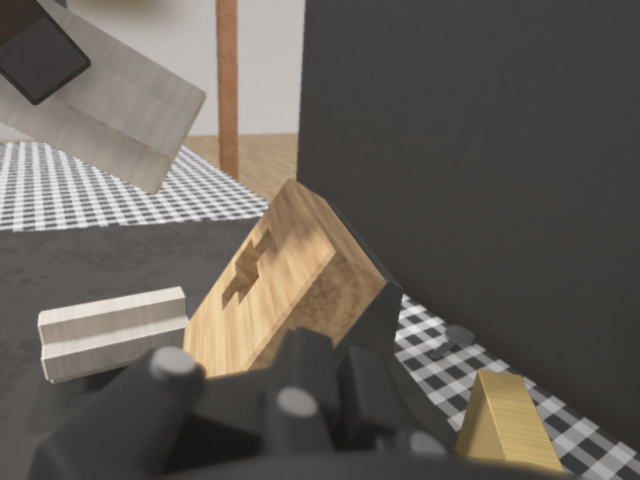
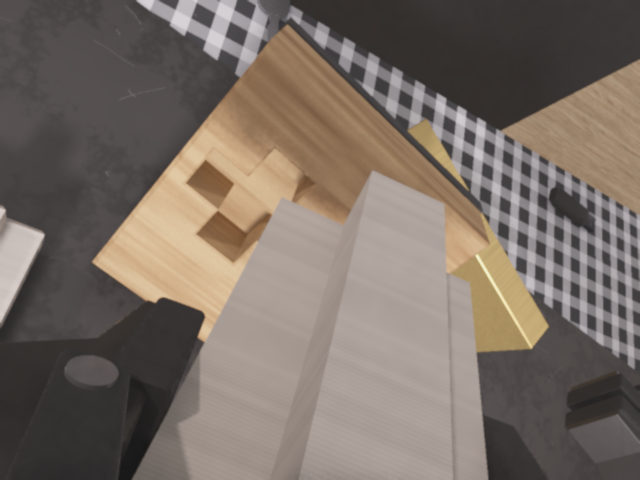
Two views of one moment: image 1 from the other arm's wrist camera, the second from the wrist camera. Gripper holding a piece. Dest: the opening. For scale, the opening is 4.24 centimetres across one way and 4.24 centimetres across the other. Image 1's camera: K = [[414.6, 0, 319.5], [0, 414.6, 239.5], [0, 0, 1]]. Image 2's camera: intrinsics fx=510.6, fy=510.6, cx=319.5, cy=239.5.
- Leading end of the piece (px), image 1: (181, 146)
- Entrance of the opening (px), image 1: (244, 268)
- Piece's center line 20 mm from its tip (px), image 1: (127, 118)
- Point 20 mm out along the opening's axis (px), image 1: (206, 249)
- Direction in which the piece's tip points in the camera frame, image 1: [0.83, 0.42, 0.37]
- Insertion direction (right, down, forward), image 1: [0.78, 0.47, 0.41]
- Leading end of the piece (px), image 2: (362, 263)
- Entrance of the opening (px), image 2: (252, 211)
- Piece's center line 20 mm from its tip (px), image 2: (348, 329)
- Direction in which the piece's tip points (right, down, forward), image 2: [0.19, -0.54, 0.82]
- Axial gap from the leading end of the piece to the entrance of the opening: 52 mm
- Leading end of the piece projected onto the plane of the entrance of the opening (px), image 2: (371, 164)
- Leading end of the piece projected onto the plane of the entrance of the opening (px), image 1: (295, 216)
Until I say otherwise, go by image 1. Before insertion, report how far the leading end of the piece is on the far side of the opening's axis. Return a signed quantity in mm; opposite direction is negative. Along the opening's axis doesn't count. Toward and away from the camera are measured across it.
-26
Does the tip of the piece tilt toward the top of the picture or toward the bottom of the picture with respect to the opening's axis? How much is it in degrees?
3° up
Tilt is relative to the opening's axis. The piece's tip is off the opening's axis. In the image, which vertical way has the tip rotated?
Up
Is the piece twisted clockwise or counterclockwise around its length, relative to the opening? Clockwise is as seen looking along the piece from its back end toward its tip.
Counterclockwise
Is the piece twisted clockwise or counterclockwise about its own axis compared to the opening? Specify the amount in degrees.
19° counterclockwise
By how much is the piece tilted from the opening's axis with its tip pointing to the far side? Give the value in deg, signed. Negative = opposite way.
-3
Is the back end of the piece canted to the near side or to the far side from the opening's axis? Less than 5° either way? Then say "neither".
neither
